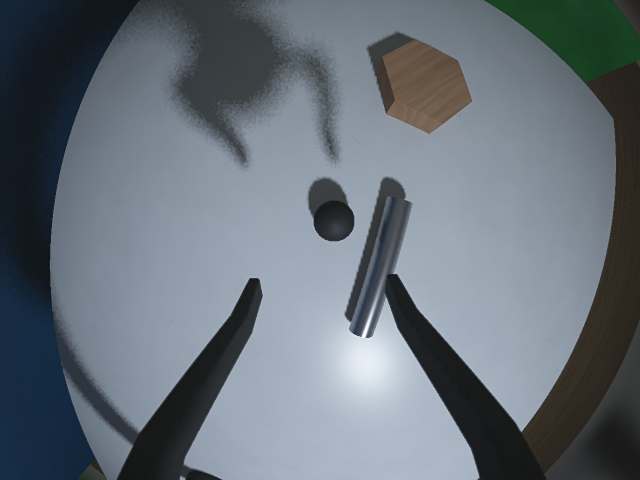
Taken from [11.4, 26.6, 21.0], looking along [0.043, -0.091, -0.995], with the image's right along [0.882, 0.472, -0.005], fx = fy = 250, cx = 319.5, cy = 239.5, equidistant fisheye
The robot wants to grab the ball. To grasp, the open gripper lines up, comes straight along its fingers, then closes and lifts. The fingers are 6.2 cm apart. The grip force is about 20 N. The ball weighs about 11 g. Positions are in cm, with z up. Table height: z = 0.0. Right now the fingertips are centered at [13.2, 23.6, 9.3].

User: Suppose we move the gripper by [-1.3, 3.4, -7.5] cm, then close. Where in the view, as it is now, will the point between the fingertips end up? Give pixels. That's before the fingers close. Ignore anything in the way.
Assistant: [328, 213]

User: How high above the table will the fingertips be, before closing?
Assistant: 1.7 cm

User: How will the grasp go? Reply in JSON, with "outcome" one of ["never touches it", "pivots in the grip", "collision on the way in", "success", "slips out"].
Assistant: {"outcome": "success"}
